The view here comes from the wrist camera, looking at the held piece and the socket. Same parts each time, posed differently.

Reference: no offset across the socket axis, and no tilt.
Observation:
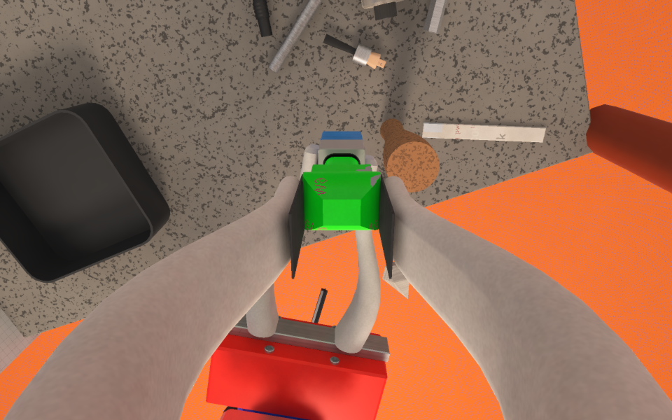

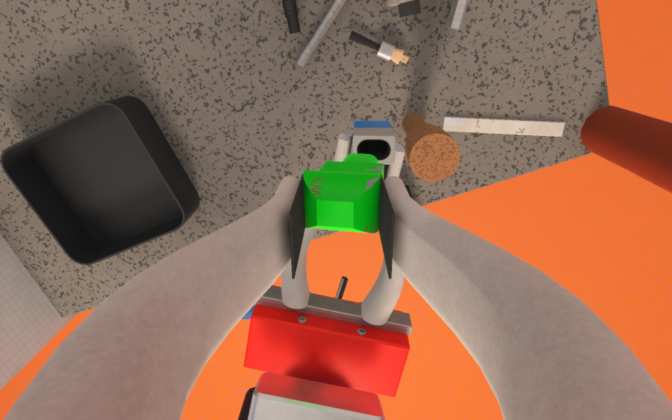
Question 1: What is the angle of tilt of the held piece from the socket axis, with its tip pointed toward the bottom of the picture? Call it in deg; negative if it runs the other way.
-2
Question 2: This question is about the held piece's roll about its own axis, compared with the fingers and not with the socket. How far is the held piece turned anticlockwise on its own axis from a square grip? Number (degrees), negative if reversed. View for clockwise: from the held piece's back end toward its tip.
0
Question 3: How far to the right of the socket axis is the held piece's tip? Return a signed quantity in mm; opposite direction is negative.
-5.4
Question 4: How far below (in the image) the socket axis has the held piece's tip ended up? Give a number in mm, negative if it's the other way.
-0.1
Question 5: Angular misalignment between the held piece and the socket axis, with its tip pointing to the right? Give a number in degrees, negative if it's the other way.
+8
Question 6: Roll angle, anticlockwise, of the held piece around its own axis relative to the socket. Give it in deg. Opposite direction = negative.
0
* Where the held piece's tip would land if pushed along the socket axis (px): [361, 149]
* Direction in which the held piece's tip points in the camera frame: [0.20, -0.38, 0.90]

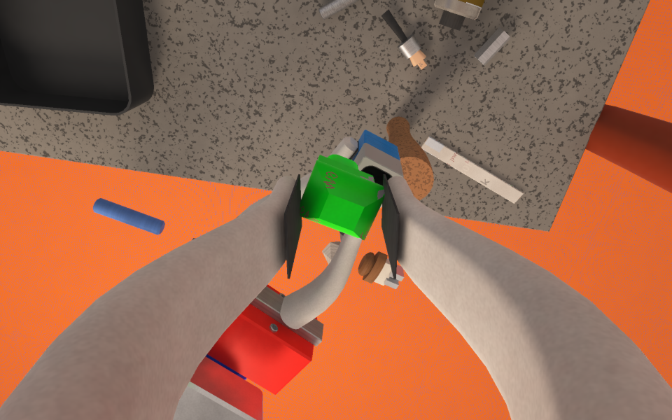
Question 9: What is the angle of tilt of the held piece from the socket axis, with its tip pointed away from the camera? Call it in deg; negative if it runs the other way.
+6
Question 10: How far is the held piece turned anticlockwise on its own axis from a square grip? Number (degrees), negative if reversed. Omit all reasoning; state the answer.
-22
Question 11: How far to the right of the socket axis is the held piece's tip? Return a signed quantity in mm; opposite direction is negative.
-14.6
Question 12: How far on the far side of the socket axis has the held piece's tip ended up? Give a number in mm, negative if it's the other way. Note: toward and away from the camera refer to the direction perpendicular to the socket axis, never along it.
-7.2
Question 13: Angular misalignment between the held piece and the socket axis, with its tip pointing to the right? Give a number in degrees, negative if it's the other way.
-3
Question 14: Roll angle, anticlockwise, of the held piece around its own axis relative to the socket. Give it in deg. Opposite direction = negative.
+5
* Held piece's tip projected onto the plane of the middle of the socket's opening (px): [342, 161]
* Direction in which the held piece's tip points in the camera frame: [0.01, -0.35, 0.94]
